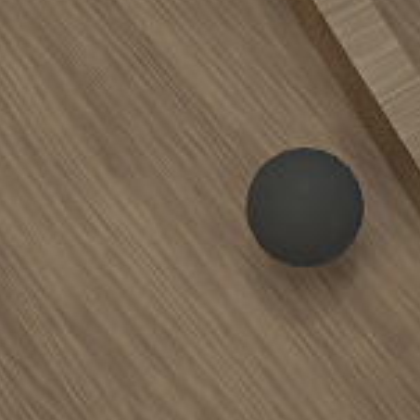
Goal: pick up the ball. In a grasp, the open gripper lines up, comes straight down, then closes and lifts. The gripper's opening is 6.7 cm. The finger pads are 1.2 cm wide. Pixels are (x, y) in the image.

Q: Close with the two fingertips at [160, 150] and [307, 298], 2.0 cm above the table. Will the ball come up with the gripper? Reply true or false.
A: false
